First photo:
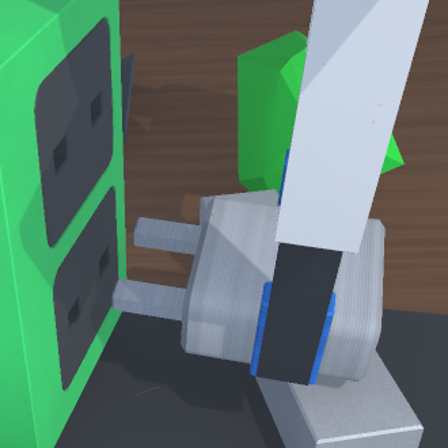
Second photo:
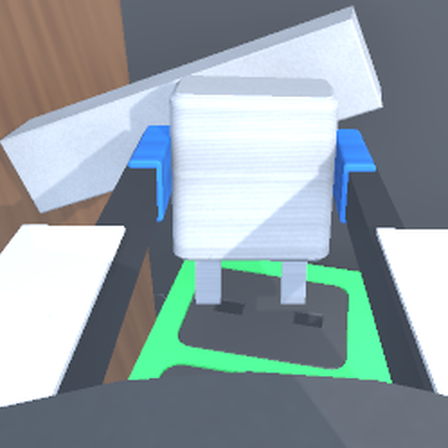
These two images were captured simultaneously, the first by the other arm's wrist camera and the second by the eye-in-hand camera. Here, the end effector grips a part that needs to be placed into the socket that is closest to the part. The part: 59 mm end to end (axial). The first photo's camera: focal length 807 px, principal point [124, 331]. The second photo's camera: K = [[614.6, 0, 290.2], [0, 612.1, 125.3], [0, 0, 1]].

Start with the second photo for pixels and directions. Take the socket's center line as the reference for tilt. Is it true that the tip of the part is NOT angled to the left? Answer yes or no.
yes
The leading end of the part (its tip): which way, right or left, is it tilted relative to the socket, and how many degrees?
Right, 4.1°
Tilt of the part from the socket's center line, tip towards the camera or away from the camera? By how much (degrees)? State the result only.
3.1° towards
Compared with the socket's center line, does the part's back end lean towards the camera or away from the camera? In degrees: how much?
3.1° away
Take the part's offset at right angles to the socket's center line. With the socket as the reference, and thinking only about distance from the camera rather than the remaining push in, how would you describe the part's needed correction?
Further from the camera
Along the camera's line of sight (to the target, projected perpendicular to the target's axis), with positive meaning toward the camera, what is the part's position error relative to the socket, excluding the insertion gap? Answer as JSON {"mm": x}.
{"mm": 5}
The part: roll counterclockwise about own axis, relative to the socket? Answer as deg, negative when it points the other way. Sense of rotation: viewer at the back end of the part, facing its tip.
8.7
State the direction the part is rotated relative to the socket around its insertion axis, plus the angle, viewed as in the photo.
counterclockwise, 8.7°
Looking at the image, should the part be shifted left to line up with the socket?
No
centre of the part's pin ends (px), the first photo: [125, 261]
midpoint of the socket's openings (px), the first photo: [90, 286]
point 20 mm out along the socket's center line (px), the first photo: [170, 300]
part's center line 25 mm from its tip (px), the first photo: [228, 277]
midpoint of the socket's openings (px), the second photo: [268, 312]
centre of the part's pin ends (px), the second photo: [250, 300]
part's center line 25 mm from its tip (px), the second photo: [252, 215]
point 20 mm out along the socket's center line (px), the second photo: [275, 251]
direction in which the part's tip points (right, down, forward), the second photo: [-0.04, 0.95, 0.32]
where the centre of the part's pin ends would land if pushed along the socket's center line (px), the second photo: [248, 323]
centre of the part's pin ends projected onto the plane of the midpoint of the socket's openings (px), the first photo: [95, 256]
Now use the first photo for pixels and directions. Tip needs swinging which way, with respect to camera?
Away from the camera.
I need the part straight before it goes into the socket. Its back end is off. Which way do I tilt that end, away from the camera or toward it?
Toward the camera.
